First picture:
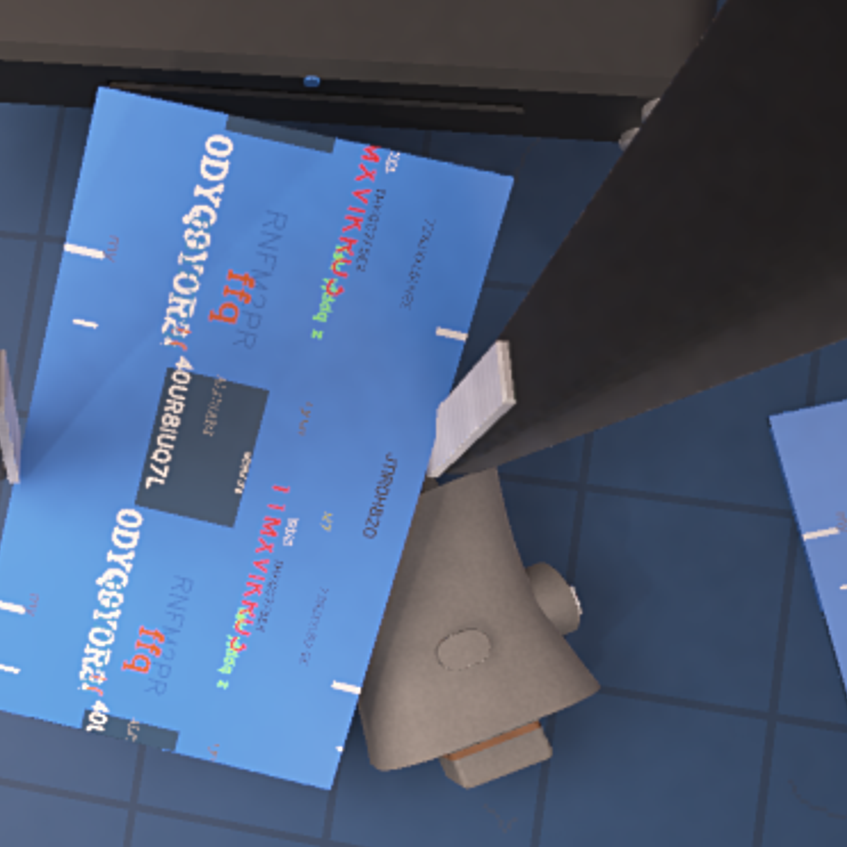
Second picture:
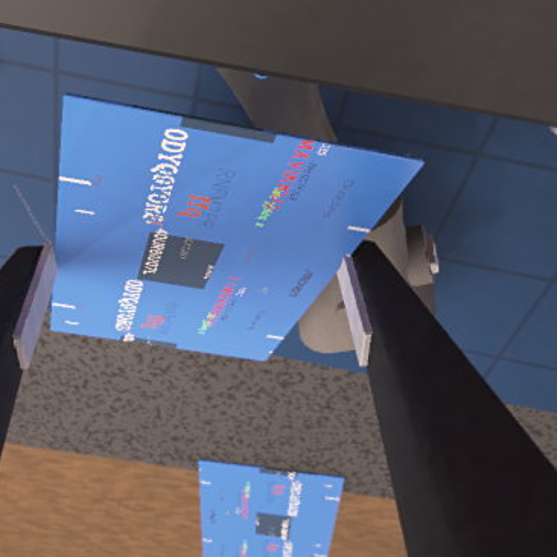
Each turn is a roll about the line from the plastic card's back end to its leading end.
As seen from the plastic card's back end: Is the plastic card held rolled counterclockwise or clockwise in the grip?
Counterclockwise
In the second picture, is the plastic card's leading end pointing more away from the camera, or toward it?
Toward
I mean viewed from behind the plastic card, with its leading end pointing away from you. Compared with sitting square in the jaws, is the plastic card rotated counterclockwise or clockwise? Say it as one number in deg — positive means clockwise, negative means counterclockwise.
-4
